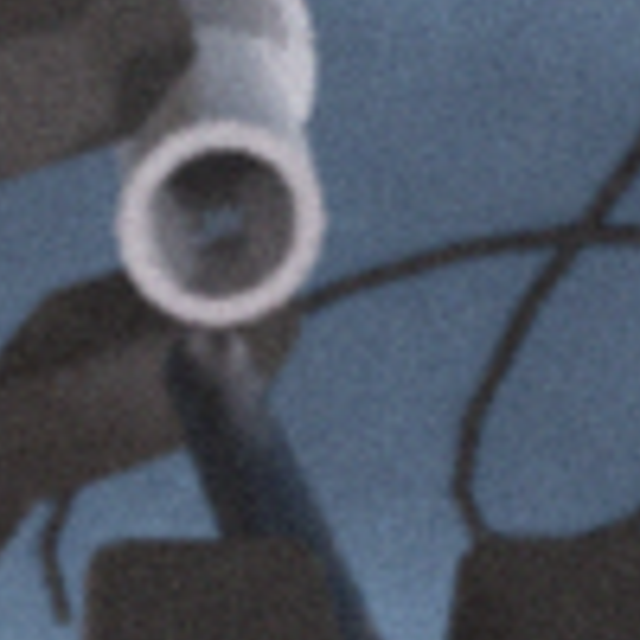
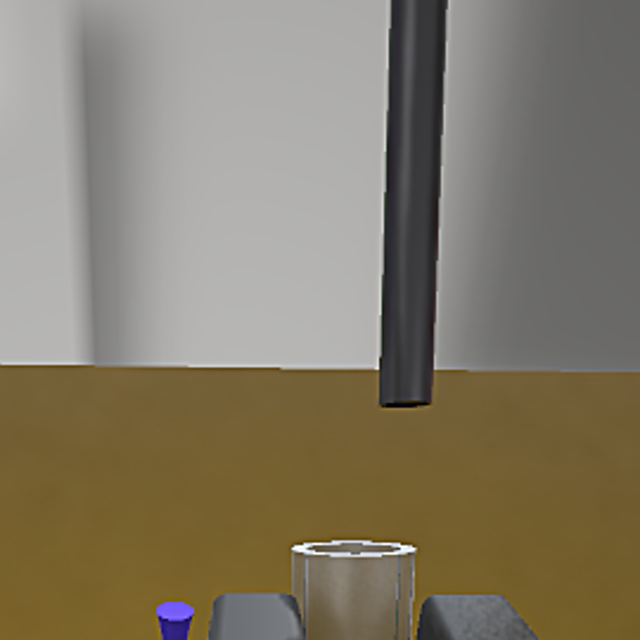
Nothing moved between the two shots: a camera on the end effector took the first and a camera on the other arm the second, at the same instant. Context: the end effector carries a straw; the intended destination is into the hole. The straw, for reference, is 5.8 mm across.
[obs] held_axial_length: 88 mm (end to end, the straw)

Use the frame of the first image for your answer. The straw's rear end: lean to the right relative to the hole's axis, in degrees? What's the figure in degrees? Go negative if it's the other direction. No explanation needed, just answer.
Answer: 5

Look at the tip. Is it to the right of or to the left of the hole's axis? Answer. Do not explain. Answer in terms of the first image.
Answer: left

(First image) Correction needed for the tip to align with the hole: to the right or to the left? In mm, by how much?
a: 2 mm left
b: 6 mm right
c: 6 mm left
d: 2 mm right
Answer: d

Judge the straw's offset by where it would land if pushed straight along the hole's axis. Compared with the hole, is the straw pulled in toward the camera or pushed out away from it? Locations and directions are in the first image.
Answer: Pushed out
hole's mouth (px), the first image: (220, 224)
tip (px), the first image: (206, 370)
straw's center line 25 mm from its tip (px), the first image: (258, 496)
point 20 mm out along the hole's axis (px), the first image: (230, 306)
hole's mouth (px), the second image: (352, 548)
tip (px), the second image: (405, 404)
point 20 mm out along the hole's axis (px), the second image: (358, 370)
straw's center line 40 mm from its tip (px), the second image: (418, 5)
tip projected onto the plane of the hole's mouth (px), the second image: (398, 550)
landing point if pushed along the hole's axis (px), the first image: (200, 300)
